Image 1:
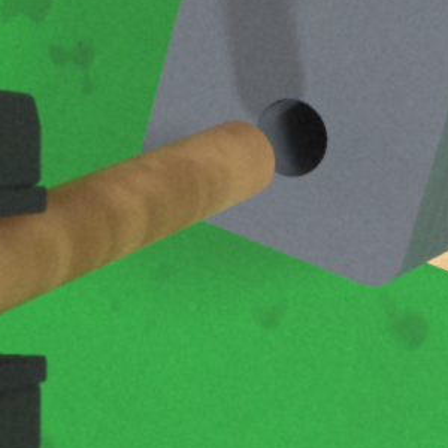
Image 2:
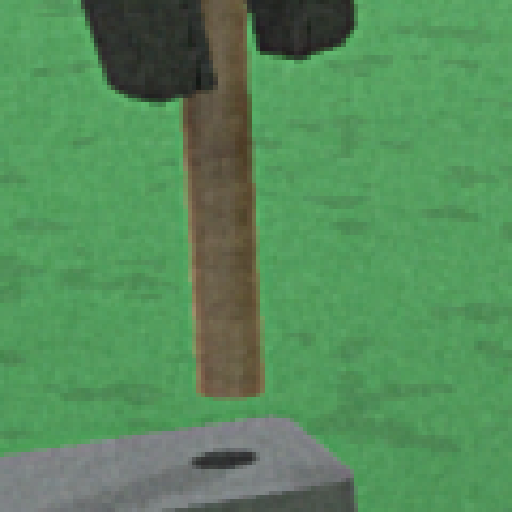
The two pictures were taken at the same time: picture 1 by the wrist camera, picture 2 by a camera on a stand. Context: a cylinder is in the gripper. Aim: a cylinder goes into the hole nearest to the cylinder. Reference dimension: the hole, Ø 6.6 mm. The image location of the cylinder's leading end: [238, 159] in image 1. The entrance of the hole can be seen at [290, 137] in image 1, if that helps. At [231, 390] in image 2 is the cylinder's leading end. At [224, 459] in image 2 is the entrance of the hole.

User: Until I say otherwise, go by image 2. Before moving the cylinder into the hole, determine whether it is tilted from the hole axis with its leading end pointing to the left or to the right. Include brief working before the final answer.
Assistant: Leading end at [231, 390]
30 mm back along its center line: [214, 66]
If it were straight, that would be at [191, 68]
The difference has a component of 22.7 px to the right
At about 11.22 px/mm, that's 22.7 / 11.22 = 2.0 mm
Its tail end leans asin(2.0 / 30) = 4° that way, so its leading end points to the left
So: left
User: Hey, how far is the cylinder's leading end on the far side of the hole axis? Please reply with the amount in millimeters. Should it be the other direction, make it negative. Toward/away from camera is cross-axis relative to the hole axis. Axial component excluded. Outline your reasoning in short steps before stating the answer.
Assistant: Image 2: leading end at [231, 390], hole at [224, 459]
Image 1: leading end at [238, 159], hole at [290, 137]
Let g be the gap along the axis, d the offset away from image 2's camera, and s the offset to the right in image 2
s ≈ 1.4 mm
In image 2 it looks 6.4 mm out along the axis: 0.96 g + 0.28 d = 6.4
In image 1 it looks 0.5 mm across the axis (down is positive): 0.74 d + 0.67 s = 0.5
Solving: g = 6.8 mm, d = -0.6 mm
So: -0.6
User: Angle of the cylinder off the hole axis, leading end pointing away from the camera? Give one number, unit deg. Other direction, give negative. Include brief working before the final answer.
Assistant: If it were straight, the cylinder would be seen about 75° from end-on
It's seen about 76° from end-on
Its tail end leans 76 - 75 = 1° further from the camera, so its leading end points nearer to the camera
So: -1
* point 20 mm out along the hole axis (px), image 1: [167, 172]
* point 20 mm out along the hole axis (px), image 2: [198, 252]
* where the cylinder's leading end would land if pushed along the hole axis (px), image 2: [239, 460]
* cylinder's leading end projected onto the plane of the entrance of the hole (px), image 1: [277, 147]
